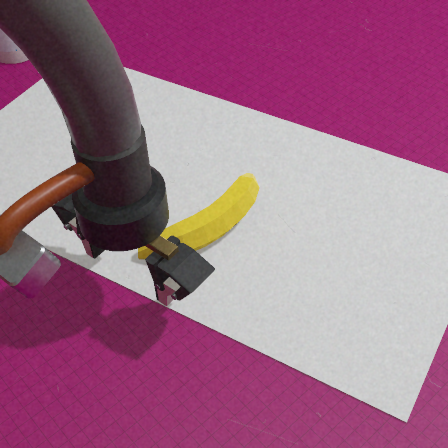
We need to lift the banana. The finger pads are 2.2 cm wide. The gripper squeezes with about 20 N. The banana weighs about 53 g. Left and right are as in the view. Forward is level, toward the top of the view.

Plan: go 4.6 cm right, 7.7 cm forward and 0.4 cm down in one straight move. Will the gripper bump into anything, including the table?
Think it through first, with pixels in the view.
Path of the gripper's tip: (135, 269) to (198, 200)
Height above the table: 1.6 cm to 1.2 cm
After 5.2 cm, a finger hits the banana at (212, 237).
Answer: Yes.
